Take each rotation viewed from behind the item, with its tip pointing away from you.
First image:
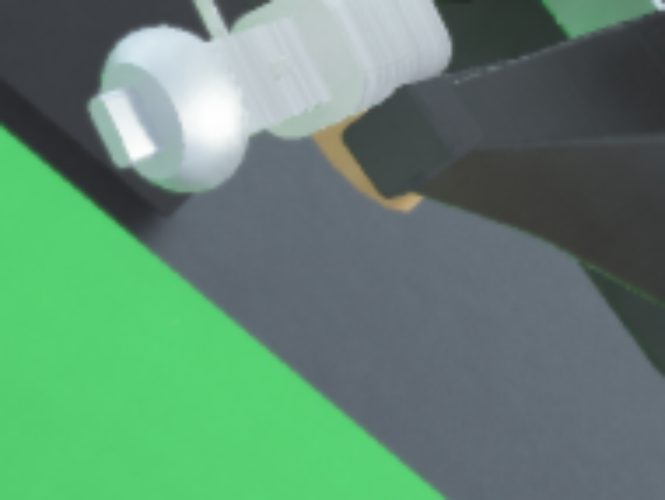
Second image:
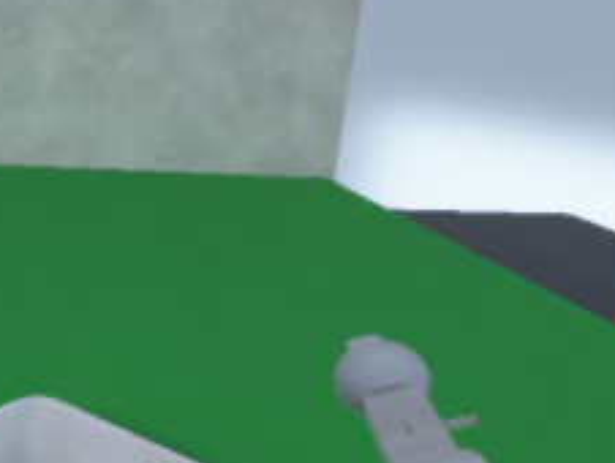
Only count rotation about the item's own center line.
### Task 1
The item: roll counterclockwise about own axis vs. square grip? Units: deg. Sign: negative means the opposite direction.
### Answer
11

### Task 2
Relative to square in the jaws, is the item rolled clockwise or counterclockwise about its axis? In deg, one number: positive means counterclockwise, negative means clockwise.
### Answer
11

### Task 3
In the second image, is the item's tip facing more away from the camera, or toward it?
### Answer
away

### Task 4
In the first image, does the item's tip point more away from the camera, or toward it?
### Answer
toward
